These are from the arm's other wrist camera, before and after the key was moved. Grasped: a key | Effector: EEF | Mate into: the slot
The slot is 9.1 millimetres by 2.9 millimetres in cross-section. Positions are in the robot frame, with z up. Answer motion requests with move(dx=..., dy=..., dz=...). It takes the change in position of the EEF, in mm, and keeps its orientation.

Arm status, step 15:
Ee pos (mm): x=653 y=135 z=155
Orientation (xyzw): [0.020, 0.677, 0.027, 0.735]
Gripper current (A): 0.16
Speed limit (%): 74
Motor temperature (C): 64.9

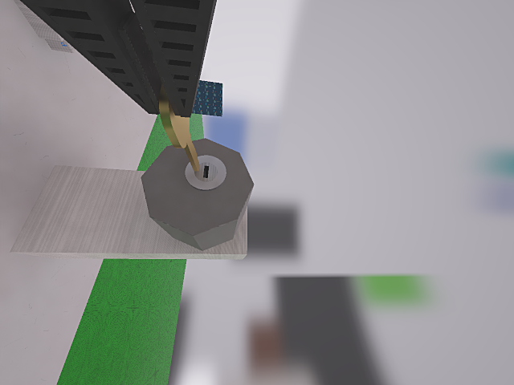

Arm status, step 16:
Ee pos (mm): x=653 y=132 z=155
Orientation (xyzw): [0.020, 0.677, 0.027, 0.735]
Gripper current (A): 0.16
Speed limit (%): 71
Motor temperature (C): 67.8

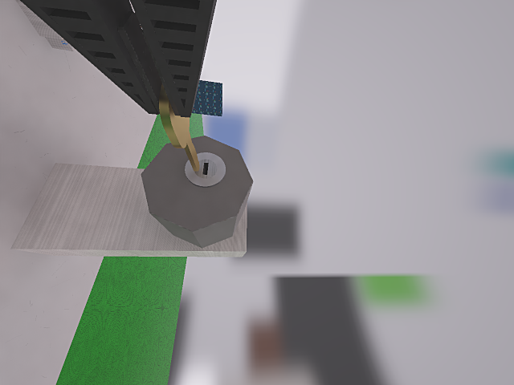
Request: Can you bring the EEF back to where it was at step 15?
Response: move(dx=0, dy=3, dz=0)
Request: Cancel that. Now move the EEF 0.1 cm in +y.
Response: move(dx=0, dy=1, dz=0)
